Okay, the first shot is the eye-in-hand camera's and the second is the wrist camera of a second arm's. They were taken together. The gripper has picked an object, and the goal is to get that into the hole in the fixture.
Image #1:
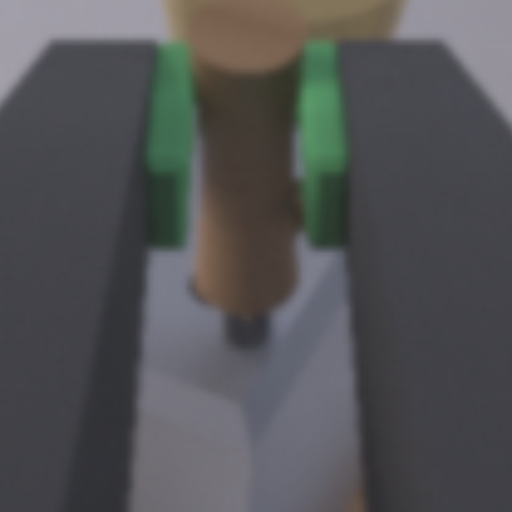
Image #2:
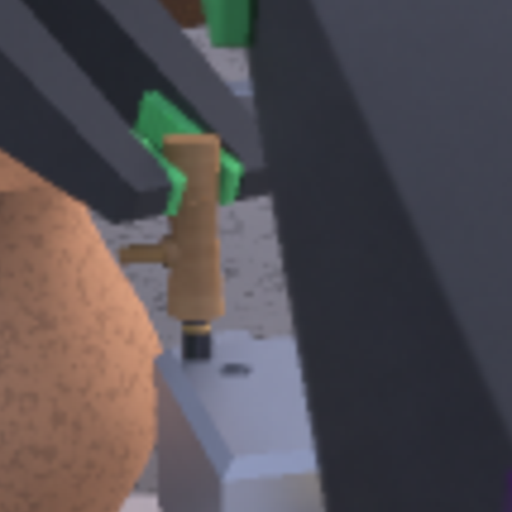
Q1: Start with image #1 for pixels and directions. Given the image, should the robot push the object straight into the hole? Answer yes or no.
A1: No. Tilt the object's upper end 3 deg right and 3 deg away from the camera, pivoting on its tip. Move the object 2.2 mm left and 4.6 mm away from the camera. Then slide it straight in.

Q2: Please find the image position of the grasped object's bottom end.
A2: (247, 330)

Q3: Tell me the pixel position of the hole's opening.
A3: (217, 286)

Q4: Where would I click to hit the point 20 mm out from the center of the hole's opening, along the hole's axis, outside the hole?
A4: (231, 66)

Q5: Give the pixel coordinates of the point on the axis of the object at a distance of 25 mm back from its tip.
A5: (247, 60)

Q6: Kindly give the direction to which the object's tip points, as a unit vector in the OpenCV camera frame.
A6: [0.00, 0.71, 0.70]

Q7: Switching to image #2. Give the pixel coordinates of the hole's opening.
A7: (234, 370)

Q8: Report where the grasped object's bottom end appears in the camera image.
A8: (197, 358)

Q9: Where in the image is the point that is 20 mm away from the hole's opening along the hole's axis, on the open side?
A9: (229, 211)

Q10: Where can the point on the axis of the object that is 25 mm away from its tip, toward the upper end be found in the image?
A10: (191, 157)

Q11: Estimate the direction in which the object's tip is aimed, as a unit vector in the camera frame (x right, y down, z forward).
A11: [0.04, 0.99, 0.10]

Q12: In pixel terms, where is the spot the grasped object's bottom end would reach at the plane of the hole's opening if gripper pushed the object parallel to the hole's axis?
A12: (197, 363)

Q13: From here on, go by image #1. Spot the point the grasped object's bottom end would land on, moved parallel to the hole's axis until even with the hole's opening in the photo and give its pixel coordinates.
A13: (246, 337)
